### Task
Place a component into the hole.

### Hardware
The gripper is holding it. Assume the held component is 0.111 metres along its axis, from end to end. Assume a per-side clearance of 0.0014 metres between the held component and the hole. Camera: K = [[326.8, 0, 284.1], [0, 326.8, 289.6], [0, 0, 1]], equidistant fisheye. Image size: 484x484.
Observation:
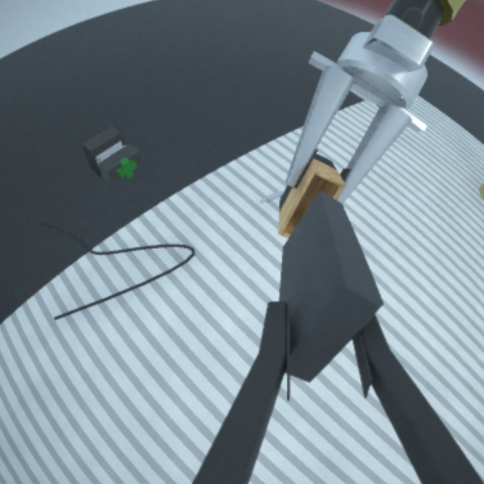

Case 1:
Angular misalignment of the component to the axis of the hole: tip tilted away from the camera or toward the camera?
Away

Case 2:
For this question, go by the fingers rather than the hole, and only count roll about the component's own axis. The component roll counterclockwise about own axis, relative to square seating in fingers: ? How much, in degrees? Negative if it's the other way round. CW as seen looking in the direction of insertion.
-30.5

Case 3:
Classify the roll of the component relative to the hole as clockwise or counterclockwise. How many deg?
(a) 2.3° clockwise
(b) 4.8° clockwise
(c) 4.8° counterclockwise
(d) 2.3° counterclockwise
b

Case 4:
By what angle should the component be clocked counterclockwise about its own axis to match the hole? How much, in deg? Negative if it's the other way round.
4.8

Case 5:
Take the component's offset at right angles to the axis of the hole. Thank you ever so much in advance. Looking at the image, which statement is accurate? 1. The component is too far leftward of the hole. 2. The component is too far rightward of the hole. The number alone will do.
1

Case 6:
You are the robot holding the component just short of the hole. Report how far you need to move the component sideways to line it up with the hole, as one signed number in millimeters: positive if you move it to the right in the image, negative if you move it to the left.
+1.4 mm

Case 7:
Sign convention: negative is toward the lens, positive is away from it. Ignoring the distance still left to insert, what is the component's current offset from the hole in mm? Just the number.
2.8

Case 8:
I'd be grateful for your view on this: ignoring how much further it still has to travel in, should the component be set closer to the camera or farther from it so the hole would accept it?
closer
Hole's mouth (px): (311, 210)
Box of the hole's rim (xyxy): [283, 174, 340, 243]
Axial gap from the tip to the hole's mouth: 18.1 mm
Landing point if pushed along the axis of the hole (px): (309, 214)
